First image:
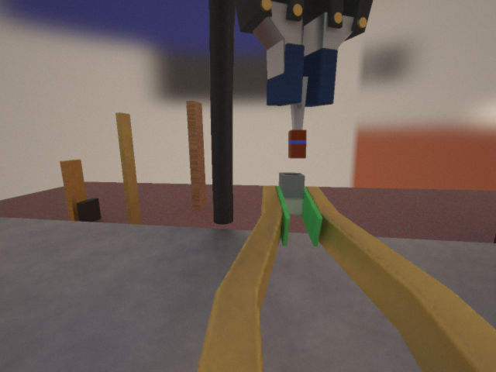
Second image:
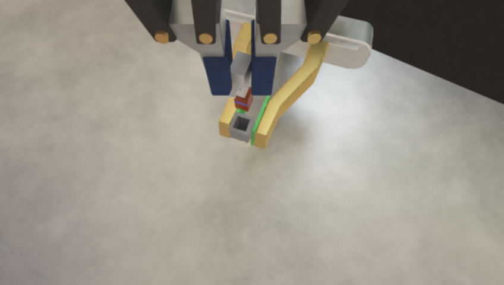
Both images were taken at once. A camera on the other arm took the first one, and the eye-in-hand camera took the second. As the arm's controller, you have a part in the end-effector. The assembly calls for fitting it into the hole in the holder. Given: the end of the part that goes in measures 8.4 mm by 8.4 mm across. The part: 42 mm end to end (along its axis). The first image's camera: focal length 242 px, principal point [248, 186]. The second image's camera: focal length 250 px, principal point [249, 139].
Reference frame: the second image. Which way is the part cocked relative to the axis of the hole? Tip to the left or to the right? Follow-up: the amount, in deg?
0 degrees

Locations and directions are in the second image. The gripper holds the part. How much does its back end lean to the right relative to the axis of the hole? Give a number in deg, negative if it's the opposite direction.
0

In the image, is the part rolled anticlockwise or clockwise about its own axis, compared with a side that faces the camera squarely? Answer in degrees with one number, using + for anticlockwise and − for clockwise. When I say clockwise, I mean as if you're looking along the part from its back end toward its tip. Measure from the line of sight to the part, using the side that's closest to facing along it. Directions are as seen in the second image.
-25

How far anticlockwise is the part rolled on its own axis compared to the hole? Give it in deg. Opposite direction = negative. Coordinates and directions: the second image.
-1

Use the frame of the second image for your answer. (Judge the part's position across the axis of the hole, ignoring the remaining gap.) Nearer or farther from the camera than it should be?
farther

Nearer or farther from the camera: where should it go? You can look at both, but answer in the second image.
nearer

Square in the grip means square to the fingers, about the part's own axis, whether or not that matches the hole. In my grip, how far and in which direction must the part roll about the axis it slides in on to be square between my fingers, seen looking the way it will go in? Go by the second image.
20° counterclockwise

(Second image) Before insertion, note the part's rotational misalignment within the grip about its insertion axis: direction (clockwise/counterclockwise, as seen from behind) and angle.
Clockwise, 20°

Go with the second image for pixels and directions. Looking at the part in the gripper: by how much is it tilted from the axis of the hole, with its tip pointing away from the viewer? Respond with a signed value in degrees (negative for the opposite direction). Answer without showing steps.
3

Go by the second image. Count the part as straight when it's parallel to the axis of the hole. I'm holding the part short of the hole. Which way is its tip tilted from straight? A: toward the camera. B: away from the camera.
B
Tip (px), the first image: [296, 158]
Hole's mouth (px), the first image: [291, 174]
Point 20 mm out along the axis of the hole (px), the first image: [293, 140]
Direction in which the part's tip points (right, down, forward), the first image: [0.01, 0.99, 0.15]
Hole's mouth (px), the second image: [241, 123]
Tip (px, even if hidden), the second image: [244, 104]
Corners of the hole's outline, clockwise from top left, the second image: [237, 115], [250, 119], [245, 131], [232, 127]
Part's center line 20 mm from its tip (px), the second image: [242, 87]
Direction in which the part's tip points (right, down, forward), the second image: [0.01, 0.31, 0.95]
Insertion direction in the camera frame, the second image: [0.03, 0.36, 0.93]
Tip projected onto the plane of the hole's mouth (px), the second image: [244, 112]
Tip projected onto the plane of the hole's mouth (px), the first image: [295, 176]

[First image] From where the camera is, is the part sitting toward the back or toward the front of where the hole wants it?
front

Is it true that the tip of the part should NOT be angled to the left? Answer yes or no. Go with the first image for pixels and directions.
no
